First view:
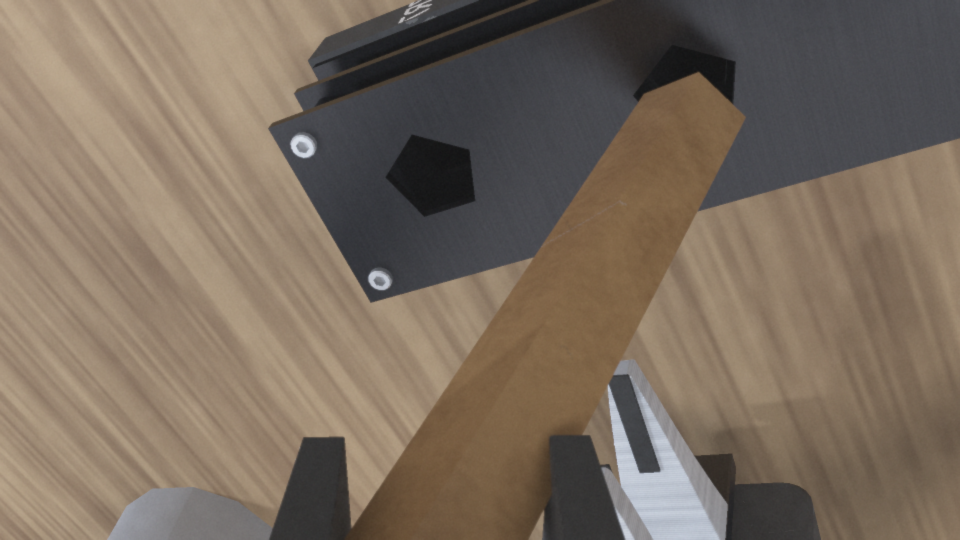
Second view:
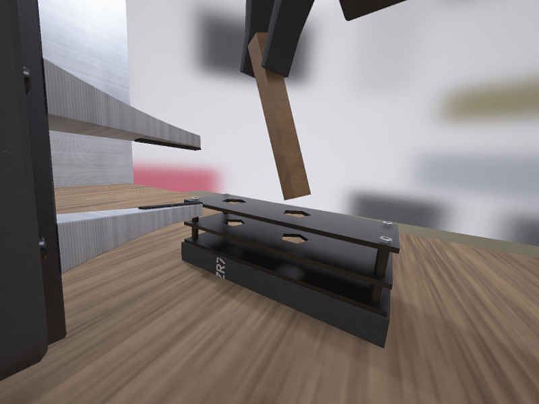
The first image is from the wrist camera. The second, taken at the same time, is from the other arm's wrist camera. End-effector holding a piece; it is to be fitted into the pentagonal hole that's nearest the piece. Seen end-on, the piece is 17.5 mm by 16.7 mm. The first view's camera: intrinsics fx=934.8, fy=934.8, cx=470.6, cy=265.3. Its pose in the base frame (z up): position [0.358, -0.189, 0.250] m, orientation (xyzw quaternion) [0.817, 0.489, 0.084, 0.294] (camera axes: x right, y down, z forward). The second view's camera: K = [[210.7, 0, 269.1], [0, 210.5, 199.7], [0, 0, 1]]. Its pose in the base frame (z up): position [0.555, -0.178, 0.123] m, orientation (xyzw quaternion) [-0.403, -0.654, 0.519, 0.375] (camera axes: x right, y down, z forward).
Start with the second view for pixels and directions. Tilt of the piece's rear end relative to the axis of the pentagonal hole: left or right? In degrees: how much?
19° left

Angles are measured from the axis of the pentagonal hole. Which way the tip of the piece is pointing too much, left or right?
It points too much to the right.
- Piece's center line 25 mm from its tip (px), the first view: [642, 203]
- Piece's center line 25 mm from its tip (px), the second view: [289, 159]
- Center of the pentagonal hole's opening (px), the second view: [296, 213]
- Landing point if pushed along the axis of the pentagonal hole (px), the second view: [296, 213]
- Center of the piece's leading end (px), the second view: [298, 197]

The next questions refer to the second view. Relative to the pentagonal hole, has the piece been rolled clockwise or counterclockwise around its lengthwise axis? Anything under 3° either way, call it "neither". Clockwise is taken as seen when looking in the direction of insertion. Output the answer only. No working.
Clockwise

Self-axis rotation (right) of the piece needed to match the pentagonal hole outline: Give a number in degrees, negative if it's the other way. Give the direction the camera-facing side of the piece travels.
24
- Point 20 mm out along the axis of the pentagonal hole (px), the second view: [299, 182]

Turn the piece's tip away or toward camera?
away

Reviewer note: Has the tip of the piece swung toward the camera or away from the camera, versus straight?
The tip has swung 8° toward the camera.
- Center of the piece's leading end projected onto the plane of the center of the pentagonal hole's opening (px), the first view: [689, 93]
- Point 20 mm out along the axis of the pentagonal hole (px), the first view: [693, 144]
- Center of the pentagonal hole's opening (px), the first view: [688, 93]
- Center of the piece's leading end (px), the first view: [691, 119]

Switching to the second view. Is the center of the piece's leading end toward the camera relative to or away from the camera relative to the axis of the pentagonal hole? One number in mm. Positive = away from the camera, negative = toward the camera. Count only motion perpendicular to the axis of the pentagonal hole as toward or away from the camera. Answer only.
-0.2
